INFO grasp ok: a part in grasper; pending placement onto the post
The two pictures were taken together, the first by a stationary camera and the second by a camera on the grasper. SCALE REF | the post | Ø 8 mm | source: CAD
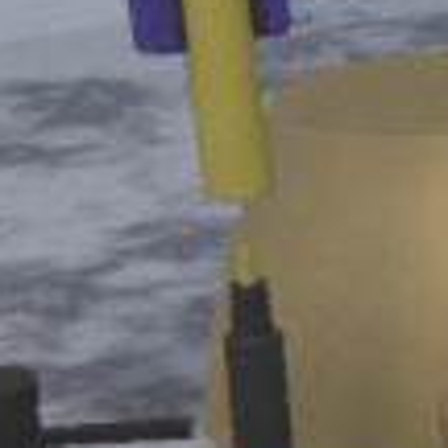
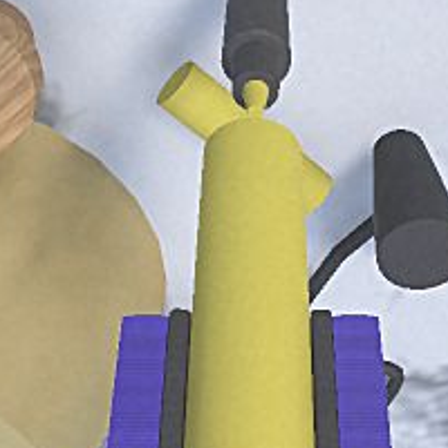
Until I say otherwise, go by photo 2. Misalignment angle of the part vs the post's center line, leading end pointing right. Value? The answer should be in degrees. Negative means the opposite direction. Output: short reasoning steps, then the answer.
Leading end at (252, 154)
30 mm back along its center line: (250, 333)
If it were straight, that would be at (249, 308)
The difference has a component of 1.4 px right
At about 9.18 px/mm, that's 1.4 / 9.18 = 0.2 mm
Its tail end leans asin(0.2 / 30) = 0° that way
Final answer: 0
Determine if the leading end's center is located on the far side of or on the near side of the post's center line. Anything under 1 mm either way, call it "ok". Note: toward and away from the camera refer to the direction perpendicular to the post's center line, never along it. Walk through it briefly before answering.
Photo 2: leading end at (252, 154), post at (255, 113)
Photo 1: leading end at (240, 195), post at (244, 248)
Let g be the gap along the axis, d the offset away from photo 2's camera, and s the offset to the right in photo 2
s ≈ -0.2 mm
In photo 2 it looks 5.6 mm out along the axis: 0.51 g + 0.86 d = 5.6
In photo 1 it looks 9.9 mm out along the axis: 0.96 g + 0.25 d - 0.09 s = 9.9
Solving: g = 10.2 mm, d = 0.5 mm
Final answer: ok
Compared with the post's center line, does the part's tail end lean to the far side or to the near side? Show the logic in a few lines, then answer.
If it were straight, the part would be seen about 33° from end-on
It's seen about 41° from end-on
Its tail end leans 41 - 33 = 8° to the far side, so its leading end points to the near side
Final answer: far side
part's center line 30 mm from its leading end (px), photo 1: (217, 37)
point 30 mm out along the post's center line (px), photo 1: (230, 93)
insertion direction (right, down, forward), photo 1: [0.08, 0.96, 0.25]
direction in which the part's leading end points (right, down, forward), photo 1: [0.14, 0.98, 0.12]
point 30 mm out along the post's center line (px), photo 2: (252, 244)
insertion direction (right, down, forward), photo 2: [0.00, -0.72, 0.70]
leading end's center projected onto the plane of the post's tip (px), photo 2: (253, 116)
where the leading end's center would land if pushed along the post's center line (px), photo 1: (245, 247)
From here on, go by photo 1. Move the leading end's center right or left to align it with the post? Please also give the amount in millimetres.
0.0 mm
